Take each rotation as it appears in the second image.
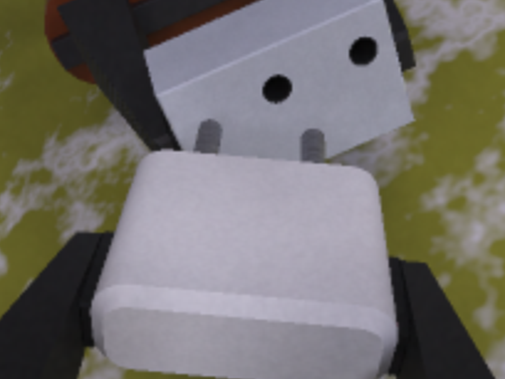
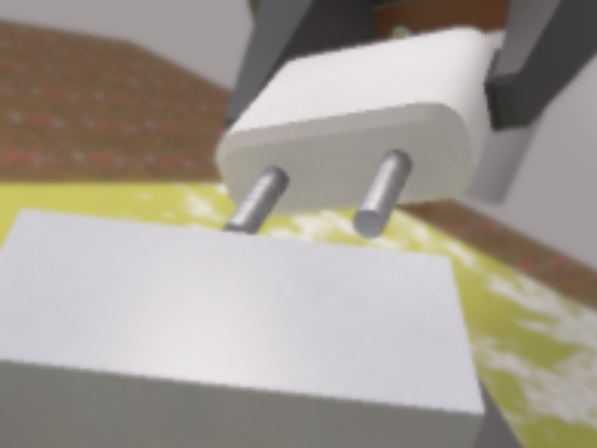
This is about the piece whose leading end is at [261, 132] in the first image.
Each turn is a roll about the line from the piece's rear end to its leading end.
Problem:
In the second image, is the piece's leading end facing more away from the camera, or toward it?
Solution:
toward
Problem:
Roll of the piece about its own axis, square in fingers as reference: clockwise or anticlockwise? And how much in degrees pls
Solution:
0°
